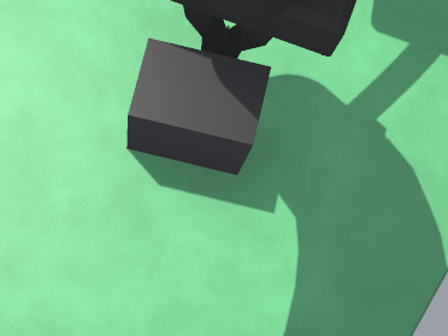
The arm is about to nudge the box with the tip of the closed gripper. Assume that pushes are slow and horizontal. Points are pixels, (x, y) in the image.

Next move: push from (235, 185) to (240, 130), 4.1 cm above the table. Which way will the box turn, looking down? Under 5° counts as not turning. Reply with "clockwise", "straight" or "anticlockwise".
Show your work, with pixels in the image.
In the image, it goes mostly up.
The center of mass is at (195, 109). Projected to the push's height, it's at (198, 96).
The push's line passes right of the center of mass.
Pushing up, right of the center of mass, turns it counterclockwise.
Answer: anticlockwise
